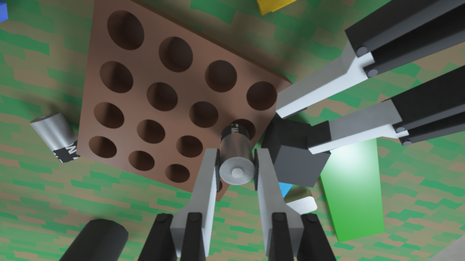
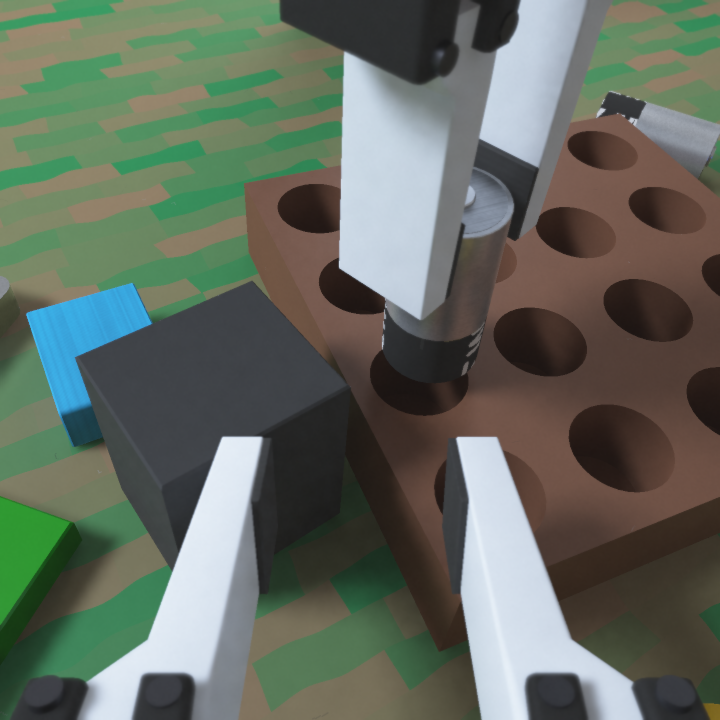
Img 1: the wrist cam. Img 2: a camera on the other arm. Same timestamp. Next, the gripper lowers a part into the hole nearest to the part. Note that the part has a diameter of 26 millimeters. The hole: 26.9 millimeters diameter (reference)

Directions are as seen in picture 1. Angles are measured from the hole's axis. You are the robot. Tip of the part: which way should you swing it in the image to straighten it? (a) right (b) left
a
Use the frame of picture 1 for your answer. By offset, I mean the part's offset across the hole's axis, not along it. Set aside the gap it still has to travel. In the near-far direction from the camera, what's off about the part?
It's too far from the camera.
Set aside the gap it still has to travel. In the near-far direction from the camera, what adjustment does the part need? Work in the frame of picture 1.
Move it nearer the camera.
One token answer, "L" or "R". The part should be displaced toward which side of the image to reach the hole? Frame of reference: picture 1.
R
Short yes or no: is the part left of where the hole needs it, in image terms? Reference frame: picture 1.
Yes
